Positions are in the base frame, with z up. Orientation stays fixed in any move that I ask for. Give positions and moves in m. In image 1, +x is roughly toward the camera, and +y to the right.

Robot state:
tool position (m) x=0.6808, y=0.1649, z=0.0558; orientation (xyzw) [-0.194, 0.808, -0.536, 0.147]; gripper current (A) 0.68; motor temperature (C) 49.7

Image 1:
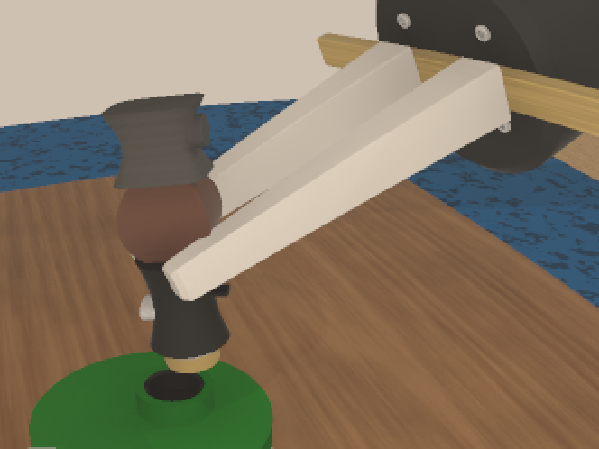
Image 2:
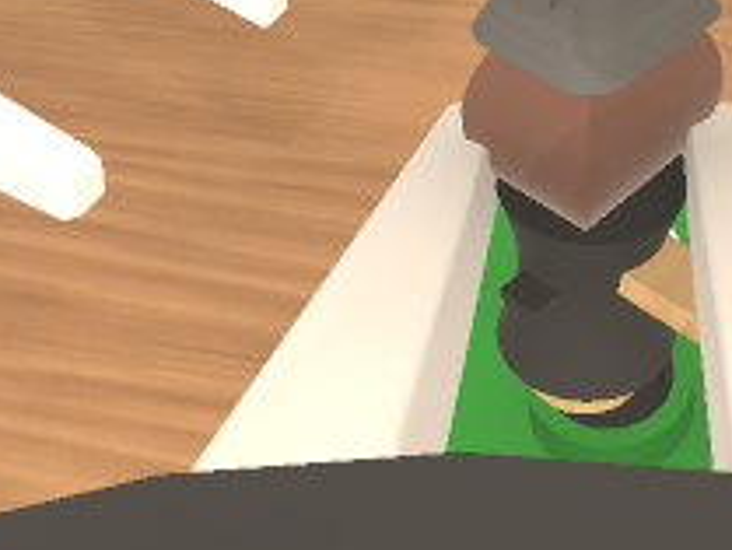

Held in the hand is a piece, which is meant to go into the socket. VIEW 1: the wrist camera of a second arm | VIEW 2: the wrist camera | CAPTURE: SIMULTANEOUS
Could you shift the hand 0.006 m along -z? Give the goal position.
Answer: x=0.6808, y=0.1649, z=0.0498
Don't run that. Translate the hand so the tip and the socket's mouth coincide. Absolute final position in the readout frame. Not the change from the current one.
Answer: x=0.6806, y=0.1591, z=0.0475
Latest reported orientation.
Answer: [-0.194, 0.808, -0.536, 0.147]
